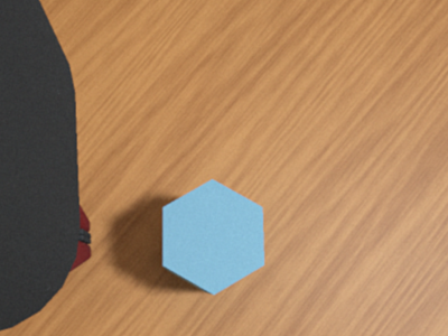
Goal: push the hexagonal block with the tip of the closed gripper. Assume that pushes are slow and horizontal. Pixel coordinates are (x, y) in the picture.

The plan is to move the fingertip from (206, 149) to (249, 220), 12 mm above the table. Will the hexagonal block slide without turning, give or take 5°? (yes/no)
no
